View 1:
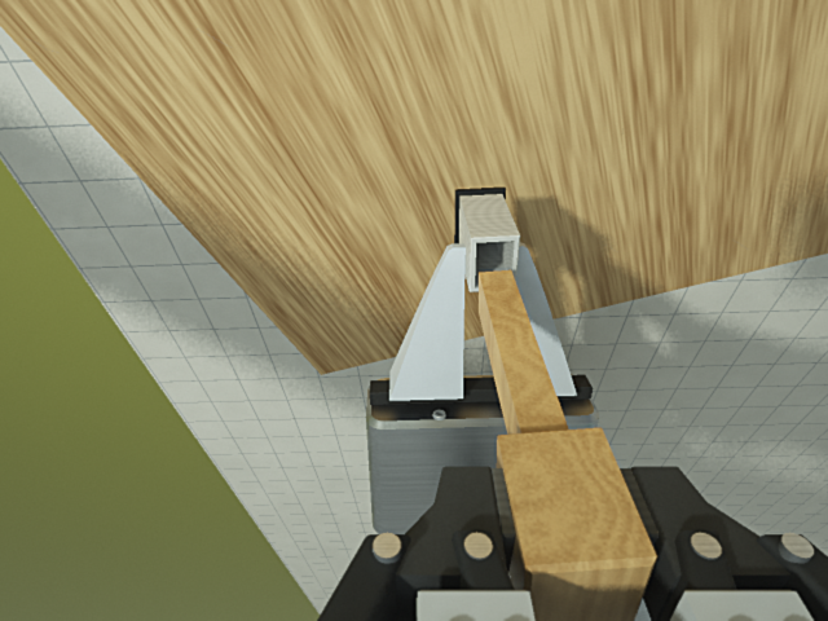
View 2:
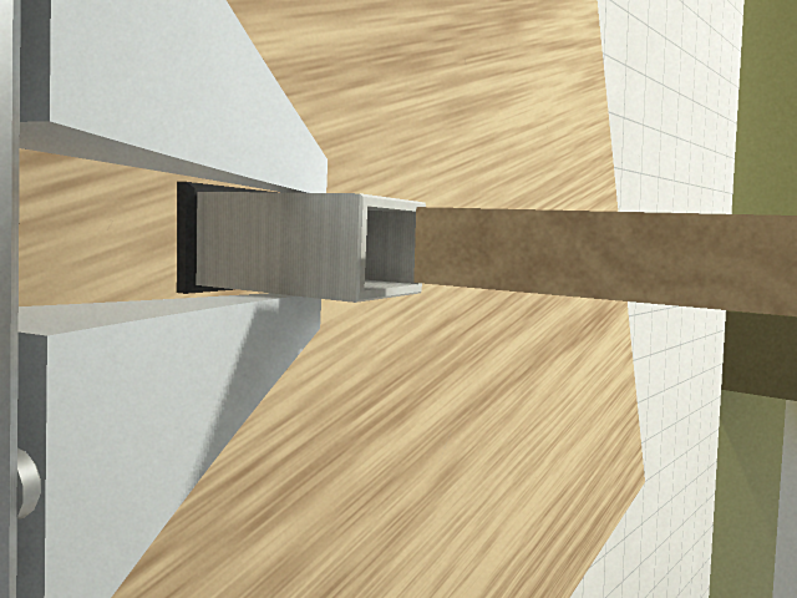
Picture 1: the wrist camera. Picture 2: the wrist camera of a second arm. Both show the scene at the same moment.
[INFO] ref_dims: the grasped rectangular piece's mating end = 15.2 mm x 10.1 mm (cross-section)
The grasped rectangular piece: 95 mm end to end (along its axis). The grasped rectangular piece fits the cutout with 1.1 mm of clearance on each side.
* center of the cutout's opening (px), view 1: [494, 265]
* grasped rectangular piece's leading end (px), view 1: [494, 291]
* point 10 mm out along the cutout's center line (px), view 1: [499, 281]
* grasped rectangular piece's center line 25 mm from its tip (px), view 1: [509, 341]
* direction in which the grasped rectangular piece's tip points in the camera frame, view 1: [-0.03, -0.57, 0.82]
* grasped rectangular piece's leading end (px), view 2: [439, 243]
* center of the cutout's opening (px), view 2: [395, 248]
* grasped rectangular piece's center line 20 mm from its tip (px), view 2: [580, 250]
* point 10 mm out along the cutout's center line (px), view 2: [453, 252]
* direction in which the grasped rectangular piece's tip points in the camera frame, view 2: [-0.87, -0.09, 0.48]
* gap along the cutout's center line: 9.5 mm
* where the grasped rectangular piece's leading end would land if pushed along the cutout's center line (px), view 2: [382, 240]
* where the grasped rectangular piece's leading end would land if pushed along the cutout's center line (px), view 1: [489, 275]

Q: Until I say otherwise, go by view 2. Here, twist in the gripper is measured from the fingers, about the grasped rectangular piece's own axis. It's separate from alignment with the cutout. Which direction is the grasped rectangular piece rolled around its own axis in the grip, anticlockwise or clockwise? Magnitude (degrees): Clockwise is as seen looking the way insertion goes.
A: 4.5° anticlockwise

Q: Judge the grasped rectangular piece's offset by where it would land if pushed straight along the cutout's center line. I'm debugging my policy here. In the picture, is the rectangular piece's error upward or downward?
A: Upward

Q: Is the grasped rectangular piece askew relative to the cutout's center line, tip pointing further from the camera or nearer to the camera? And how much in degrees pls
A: 0.0°

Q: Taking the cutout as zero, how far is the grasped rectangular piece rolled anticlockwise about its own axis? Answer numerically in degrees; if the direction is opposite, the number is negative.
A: 1.9

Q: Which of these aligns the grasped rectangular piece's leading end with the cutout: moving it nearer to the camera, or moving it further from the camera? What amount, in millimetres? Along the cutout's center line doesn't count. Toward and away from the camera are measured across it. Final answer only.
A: 4.0 mm further

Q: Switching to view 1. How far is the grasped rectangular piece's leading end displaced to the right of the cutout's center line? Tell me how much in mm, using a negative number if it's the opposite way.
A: -2.3

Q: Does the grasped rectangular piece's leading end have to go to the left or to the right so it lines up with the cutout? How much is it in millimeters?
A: 2.3 mm right
